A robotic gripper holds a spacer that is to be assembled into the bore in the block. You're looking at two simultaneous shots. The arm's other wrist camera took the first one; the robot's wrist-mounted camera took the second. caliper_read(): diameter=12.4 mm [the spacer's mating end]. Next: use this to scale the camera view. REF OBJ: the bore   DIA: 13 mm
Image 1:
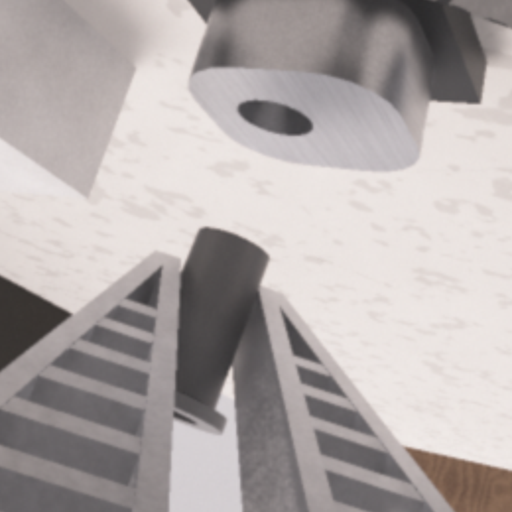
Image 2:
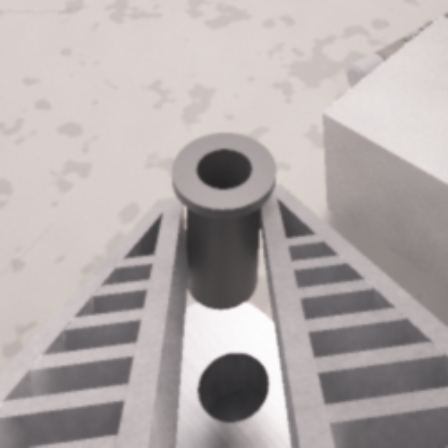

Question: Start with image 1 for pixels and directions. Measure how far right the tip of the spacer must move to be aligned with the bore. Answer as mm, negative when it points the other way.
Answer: 1.0
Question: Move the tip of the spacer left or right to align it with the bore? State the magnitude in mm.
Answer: 1.0 mm right
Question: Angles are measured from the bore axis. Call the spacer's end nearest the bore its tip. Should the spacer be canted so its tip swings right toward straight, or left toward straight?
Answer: Left
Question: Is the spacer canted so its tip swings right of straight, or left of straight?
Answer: Right
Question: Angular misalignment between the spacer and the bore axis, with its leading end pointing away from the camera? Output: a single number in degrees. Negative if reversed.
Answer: 0.8
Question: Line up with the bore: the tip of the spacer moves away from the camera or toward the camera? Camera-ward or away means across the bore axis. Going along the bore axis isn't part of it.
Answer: toward
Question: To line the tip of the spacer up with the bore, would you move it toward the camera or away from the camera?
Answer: toward
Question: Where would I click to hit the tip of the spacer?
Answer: [233, 244]
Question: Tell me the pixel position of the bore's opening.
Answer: [275, 118]
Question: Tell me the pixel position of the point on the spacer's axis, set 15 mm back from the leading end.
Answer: [197, 339]
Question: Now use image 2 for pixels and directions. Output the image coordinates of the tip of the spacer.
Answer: [222, 279]
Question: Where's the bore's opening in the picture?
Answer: [233, 385]
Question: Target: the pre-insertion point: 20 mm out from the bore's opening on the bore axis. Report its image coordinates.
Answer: [223, 311]
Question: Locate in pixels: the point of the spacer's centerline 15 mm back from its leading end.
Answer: [223, 216]
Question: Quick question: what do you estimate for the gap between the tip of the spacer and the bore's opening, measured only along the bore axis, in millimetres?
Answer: 19.9
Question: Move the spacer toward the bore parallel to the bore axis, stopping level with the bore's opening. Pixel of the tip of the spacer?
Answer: [232, 352]
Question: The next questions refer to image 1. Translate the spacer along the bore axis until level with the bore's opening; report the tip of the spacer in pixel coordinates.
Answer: [265, 130]
